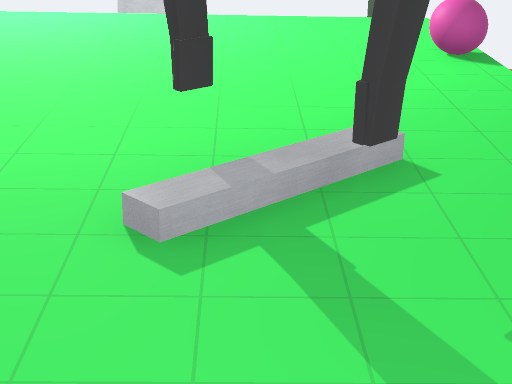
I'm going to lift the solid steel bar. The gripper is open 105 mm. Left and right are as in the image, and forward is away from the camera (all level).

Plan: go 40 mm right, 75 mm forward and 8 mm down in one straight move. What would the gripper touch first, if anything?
Nothing
